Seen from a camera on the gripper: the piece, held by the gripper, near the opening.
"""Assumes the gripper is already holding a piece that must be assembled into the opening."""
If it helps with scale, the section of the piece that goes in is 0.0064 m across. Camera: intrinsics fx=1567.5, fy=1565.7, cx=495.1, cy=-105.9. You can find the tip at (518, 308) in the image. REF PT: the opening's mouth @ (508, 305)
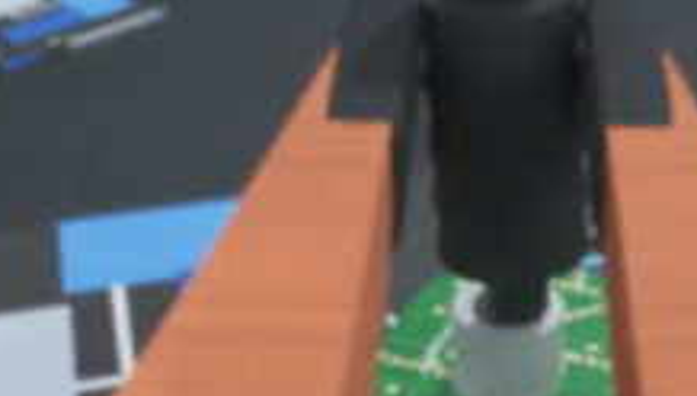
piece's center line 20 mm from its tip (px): (506, 128)
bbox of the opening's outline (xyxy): [471, 284, 544, 327]
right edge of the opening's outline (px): (544, 306)
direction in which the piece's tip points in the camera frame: [0.06, 0.94, 0.33]
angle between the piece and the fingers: 90.0 deg
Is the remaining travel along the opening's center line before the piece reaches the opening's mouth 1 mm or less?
yes
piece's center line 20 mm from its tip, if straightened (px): (521, 127)
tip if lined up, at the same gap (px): (508, 302)
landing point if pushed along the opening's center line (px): (517, 311)
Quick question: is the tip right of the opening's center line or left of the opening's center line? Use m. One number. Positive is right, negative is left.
0.0010
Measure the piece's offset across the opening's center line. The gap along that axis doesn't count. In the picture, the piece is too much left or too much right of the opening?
Too much right
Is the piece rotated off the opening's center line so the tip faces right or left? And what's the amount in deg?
4.1 deg right
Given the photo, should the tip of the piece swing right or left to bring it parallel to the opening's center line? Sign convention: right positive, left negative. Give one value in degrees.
-4.1
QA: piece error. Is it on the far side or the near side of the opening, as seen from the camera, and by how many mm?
Near side, 1.0 mm
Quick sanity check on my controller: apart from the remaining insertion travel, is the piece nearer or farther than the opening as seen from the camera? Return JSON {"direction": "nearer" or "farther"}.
{"direction": "nearer"}
